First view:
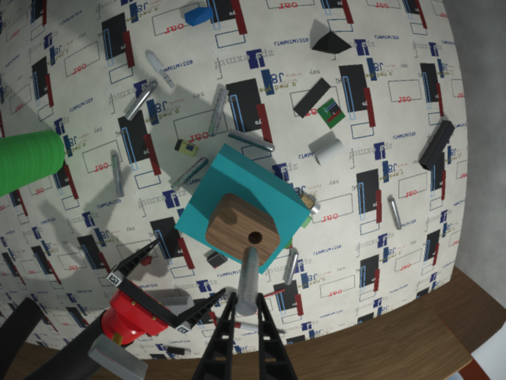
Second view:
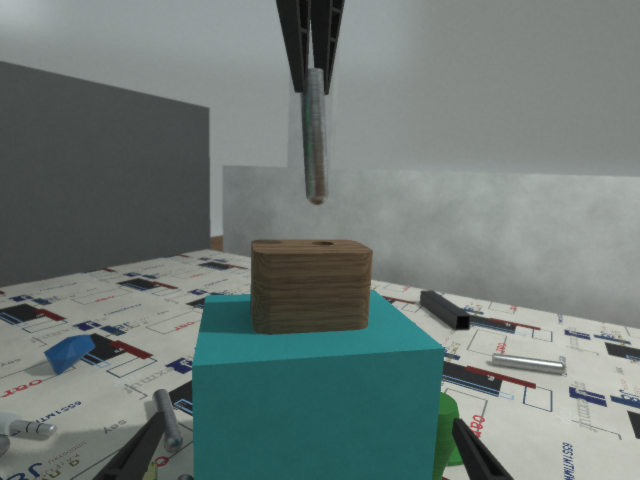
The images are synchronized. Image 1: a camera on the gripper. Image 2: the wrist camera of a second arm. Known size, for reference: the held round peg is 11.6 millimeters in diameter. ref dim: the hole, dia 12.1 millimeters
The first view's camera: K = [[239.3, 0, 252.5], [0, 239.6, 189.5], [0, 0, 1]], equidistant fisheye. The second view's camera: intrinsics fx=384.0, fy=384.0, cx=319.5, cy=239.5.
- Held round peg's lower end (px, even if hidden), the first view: [251, 250]
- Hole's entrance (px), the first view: [255, 237]
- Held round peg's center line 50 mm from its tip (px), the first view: [247, 292]
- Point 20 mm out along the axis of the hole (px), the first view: [257, 250]
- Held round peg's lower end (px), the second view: [318, 205]
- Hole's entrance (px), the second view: [322, 243]
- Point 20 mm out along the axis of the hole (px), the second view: [324, 205]
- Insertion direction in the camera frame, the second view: [-0.04, 0.99, 0.17]
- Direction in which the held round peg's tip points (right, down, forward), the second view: [0.05, 0.98, 0.21]
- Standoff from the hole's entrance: 20 mm
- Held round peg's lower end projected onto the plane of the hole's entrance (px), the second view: [316, 244]
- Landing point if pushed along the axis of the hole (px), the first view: [249, 238]

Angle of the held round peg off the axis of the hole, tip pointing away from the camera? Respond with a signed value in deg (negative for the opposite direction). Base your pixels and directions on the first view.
3

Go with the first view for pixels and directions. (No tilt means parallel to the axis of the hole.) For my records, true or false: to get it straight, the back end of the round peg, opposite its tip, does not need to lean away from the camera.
False

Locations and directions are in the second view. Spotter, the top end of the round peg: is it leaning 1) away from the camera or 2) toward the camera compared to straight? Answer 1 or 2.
2

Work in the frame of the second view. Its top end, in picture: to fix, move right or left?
right

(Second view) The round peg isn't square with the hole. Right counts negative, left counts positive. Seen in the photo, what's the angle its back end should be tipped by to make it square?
-5°
